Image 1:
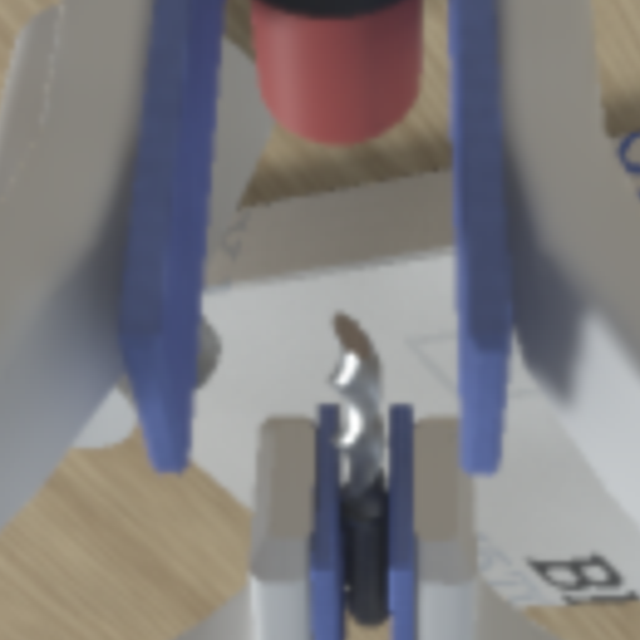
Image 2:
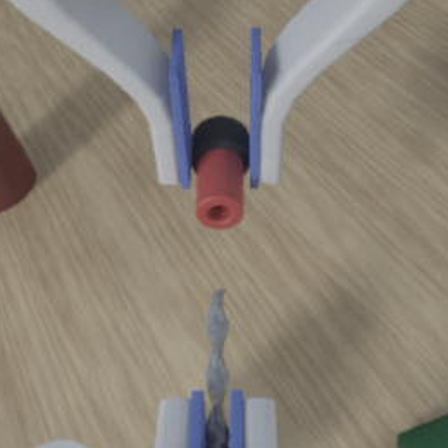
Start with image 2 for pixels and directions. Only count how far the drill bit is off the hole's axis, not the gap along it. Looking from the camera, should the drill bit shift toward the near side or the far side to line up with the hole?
Far side
